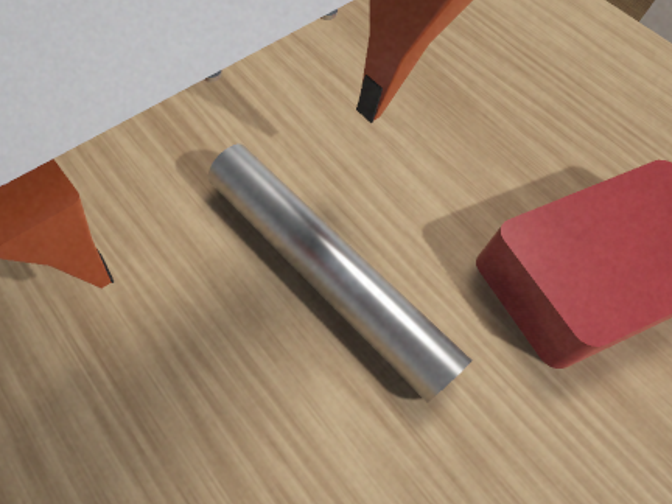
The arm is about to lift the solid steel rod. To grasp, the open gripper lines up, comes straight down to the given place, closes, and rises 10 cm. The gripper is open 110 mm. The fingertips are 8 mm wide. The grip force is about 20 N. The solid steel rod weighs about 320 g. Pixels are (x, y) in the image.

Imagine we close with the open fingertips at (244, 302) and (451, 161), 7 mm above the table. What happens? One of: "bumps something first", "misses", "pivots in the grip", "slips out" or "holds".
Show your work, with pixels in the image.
Way in: clear.
The fingers overlap it by 14 mm from their tips.
Width at the pads: 21 mm
Once gripped, the pads press on it head-on.
Weight: about 320 g
Center of mass: (327, 262), 7 mm horizontally from the middle of where it's gripped
The pads can hold that.
Answer: holds
